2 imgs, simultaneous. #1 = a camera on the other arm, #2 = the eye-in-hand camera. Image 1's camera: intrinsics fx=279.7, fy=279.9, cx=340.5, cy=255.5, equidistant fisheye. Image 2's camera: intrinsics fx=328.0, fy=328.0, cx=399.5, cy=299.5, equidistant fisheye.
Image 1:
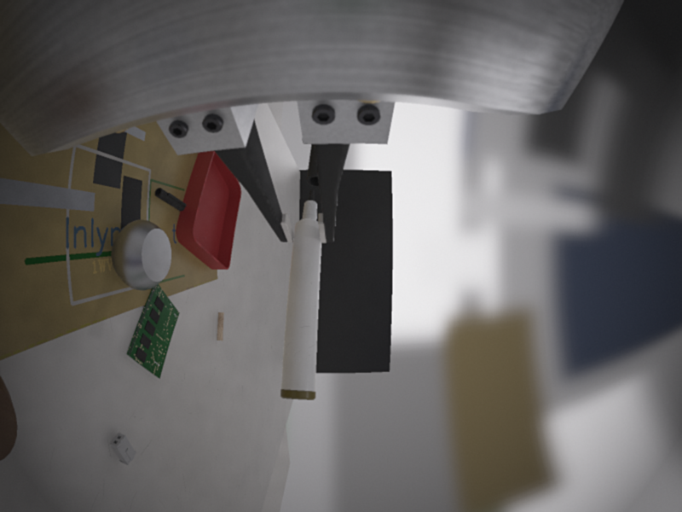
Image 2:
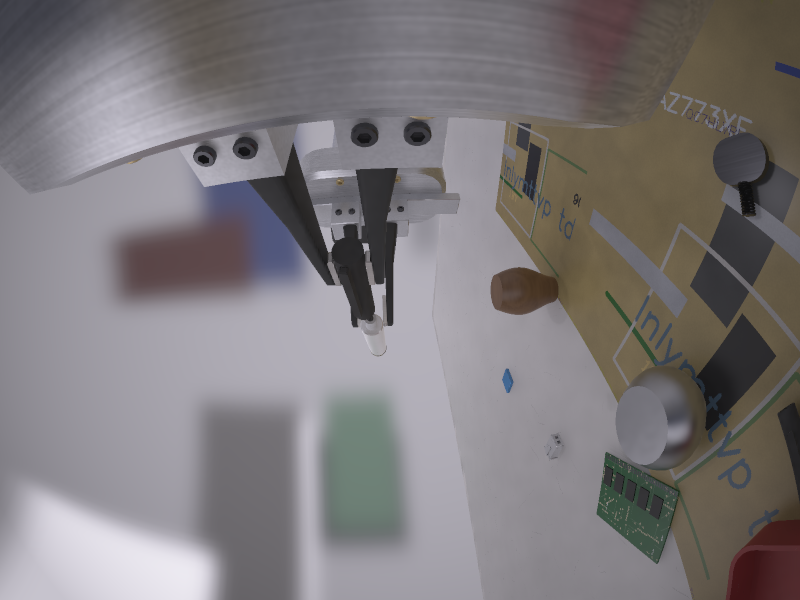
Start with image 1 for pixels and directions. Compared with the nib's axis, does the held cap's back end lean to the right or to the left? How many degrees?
0 deg

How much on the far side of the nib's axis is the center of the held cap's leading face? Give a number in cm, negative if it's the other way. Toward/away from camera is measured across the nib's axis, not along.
-0.04
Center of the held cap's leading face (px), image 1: (316, 181)
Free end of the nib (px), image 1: (312, 191)
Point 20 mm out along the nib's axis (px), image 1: (315, 162)
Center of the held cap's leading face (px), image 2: (364, 309)
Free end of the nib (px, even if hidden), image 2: (368, 313)
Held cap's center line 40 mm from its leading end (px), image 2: (351, 264)
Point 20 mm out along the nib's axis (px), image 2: (365, 299)
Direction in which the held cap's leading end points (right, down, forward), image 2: [0.00, 0.38, 0.93]
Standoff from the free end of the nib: 0.61 cm
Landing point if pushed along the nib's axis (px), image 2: (365, 313)
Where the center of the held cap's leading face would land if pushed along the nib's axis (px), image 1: (315, 191)

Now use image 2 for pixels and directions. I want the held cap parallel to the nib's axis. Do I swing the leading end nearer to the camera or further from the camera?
Further
